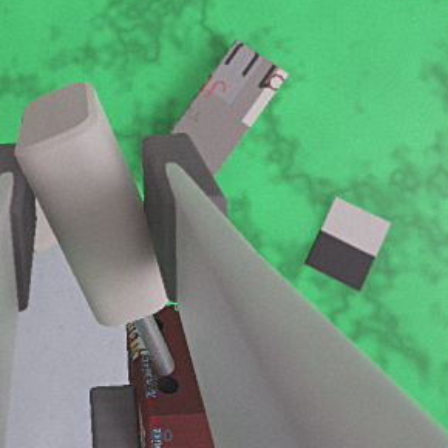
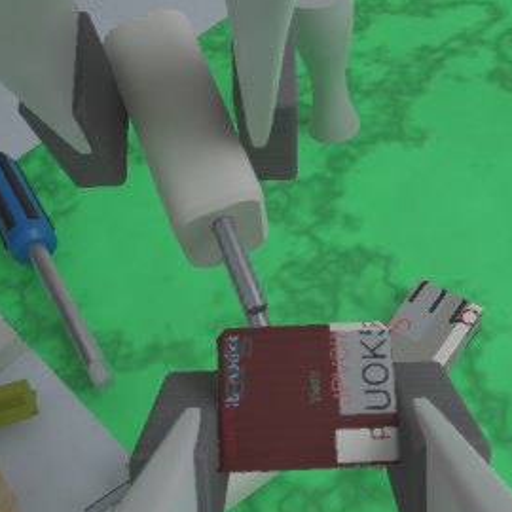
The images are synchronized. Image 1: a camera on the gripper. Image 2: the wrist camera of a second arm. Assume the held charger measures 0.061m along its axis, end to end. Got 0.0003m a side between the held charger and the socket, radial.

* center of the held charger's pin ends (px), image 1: (159, 337)
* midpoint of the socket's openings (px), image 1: (160, 352)
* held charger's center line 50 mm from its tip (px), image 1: (74, 155)
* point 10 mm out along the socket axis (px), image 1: (159, 316)
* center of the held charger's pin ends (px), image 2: (260, 323)
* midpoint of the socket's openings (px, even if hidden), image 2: (262, 345)
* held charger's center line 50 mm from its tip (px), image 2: (172, 102)
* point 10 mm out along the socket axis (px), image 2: (261, 293)
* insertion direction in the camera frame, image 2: [0.04, 0.95, -0.31]
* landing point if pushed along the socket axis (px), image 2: (261, 346)
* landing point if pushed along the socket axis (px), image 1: (159, 352)

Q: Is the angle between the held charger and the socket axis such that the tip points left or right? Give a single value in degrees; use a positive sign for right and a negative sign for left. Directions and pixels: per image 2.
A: 20

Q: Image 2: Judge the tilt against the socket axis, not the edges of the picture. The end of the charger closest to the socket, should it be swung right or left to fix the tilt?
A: It should be swung left.

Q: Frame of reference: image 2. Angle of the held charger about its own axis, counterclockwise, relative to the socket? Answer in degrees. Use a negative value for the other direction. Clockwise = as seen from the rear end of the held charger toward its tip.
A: 0

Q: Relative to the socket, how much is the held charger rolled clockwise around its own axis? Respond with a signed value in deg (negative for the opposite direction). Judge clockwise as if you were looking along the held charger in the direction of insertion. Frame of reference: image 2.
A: 0
